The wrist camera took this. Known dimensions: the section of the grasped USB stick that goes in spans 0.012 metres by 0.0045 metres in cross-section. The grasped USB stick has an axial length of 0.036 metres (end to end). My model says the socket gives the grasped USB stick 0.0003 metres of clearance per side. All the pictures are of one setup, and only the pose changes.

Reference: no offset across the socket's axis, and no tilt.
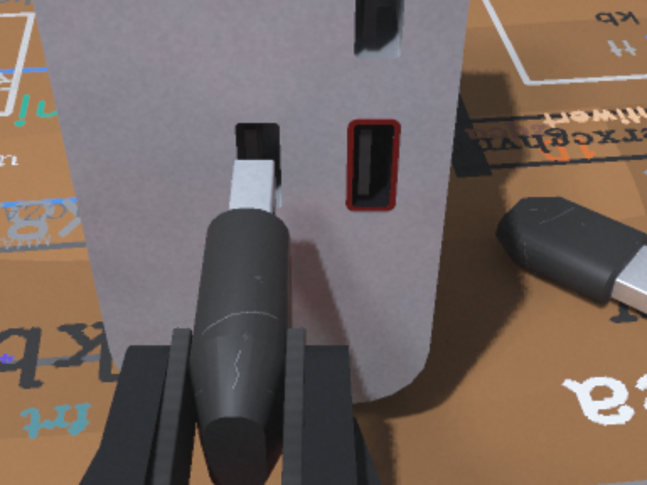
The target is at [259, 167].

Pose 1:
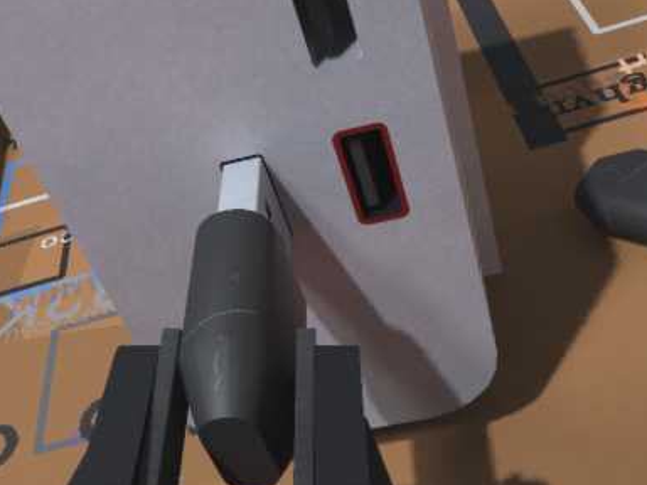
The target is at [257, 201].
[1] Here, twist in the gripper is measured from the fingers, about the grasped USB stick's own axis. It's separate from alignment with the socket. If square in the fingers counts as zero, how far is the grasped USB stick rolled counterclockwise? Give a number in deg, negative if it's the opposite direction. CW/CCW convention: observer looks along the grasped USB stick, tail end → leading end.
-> 15
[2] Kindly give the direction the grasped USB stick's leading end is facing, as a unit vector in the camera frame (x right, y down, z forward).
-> [0.00, -0.68, 0.73]

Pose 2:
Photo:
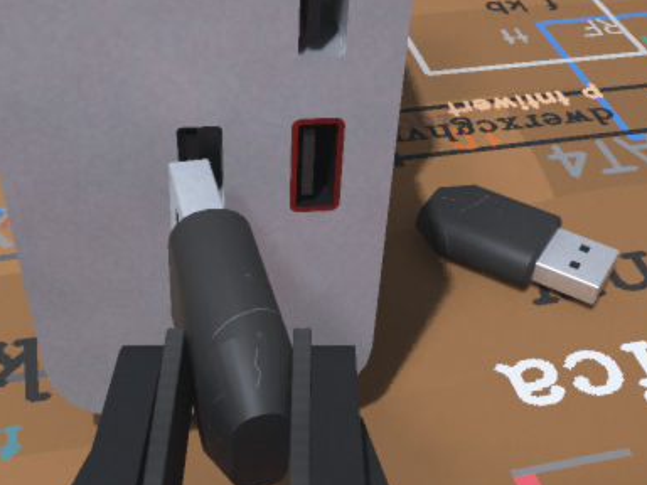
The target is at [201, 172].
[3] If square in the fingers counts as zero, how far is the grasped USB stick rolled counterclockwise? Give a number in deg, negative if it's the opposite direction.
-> -4
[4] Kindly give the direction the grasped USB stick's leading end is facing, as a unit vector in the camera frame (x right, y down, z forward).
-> [-0.27, -0.67, 0.69]

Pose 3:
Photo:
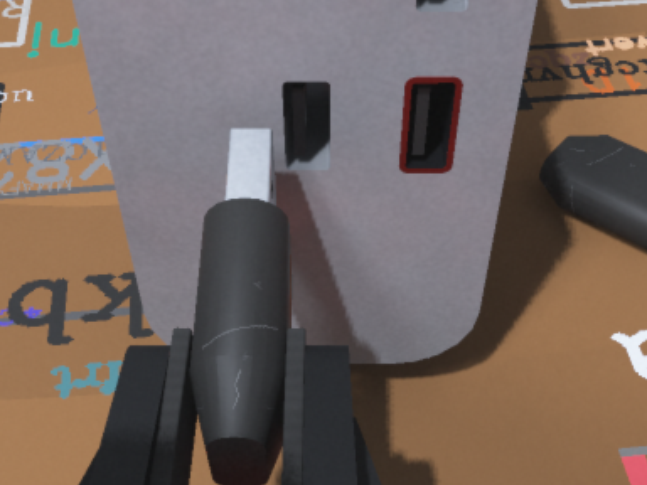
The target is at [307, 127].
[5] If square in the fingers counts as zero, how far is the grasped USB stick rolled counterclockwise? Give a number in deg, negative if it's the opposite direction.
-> 0
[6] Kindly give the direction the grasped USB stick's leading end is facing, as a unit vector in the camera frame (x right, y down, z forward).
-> [0.00, -0.81, 0.58]

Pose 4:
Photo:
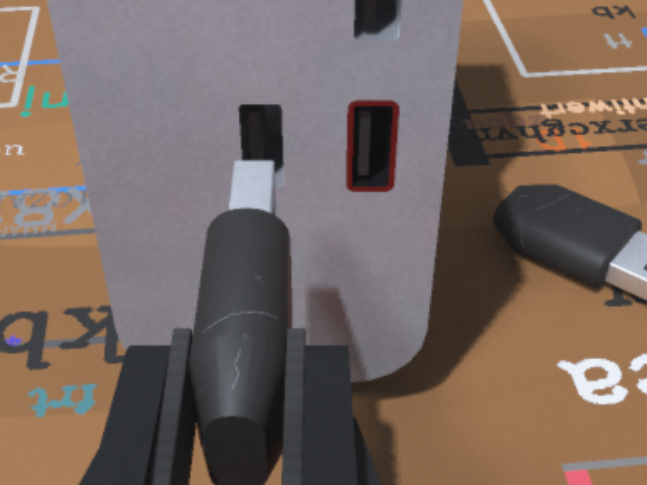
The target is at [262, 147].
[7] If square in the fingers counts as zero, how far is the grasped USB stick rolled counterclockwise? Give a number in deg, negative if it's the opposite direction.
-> 0
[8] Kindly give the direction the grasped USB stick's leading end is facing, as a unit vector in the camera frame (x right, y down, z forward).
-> [0.00, -0.68, 0.74]

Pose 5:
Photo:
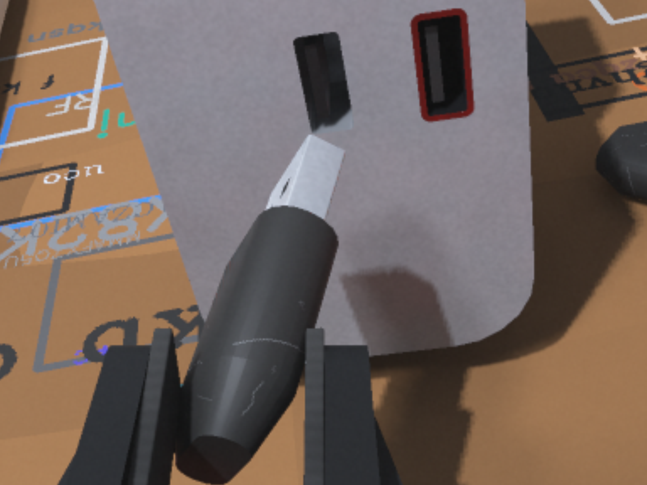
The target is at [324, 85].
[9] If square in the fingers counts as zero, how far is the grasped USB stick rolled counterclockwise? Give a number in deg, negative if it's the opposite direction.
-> -23
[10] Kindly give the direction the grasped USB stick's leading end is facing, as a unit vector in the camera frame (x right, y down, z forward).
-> [0.23, -0.78, 0.58]
